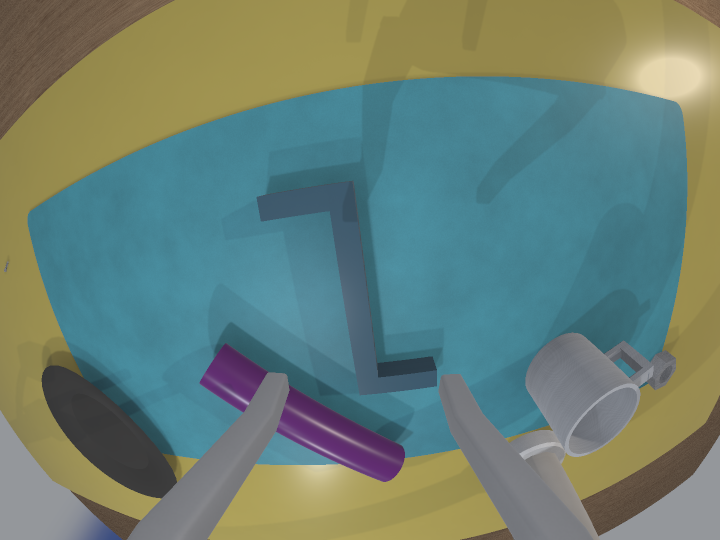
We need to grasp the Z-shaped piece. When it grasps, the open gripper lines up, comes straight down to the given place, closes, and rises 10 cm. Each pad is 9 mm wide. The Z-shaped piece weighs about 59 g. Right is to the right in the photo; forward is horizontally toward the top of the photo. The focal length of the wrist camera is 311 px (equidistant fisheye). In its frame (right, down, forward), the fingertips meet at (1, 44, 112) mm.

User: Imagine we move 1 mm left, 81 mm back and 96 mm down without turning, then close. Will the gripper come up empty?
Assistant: Yes
